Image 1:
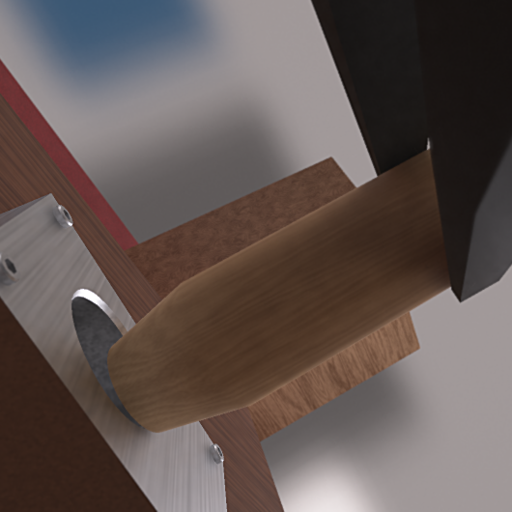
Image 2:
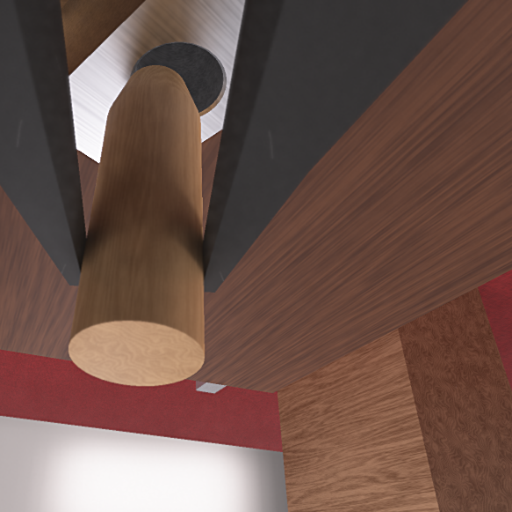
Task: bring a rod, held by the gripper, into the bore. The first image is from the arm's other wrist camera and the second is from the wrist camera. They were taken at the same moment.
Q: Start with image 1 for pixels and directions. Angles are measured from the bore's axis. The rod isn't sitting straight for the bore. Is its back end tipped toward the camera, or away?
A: Toward
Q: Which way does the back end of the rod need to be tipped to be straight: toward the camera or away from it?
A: The back end needs to be tipped away from the camera.
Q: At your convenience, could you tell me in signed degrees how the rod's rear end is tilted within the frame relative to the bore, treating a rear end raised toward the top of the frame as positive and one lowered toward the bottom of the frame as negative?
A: +2.3°
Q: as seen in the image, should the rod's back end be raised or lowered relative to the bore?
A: it should be lowered.
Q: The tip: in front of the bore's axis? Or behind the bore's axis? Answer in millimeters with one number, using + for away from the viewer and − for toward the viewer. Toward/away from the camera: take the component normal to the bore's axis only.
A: -0.9
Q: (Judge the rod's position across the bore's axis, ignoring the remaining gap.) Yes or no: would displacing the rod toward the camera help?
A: No
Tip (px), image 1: (139, 387)
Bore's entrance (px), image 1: (117, 357)
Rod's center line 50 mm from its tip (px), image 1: (345, 271)
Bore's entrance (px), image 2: (177, 84)
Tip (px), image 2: (156, 93)
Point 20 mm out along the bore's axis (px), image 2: (177, 126)
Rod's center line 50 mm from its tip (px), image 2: (148, 194)
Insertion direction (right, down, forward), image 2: [0.05, -0.86, 0.52]
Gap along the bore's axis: 1.4 mm
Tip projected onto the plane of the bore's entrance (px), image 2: (156, 90)
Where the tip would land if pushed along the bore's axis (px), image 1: (133, 390)
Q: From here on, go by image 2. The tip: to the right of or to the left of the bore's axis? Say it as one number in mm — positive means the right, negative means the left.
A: -7.5
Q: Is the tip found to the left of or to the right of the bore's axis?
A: Left
